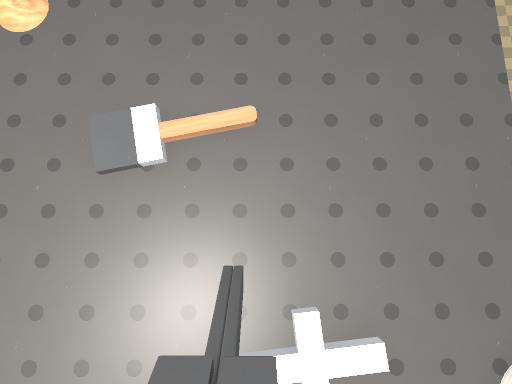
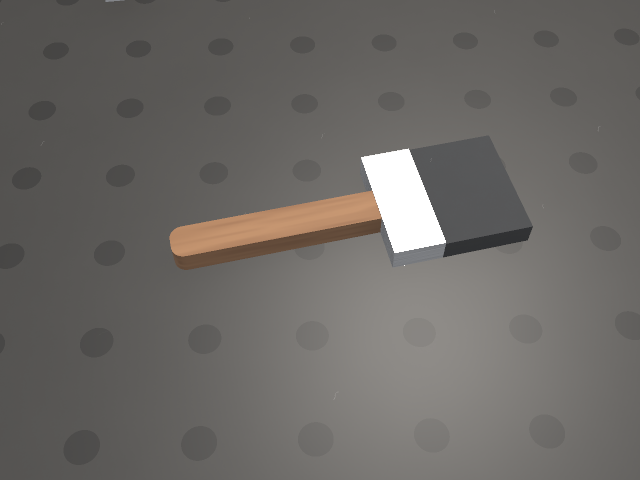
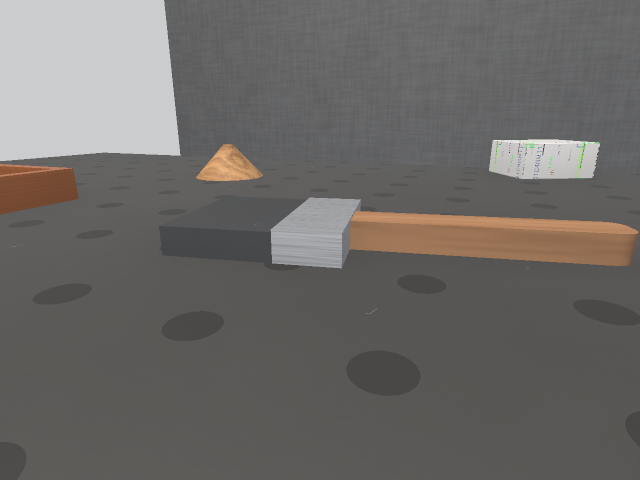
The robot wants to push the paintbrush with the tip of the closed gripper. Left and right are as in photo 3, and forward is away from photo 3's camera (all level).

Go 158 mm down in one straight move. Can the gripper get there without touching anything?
No.
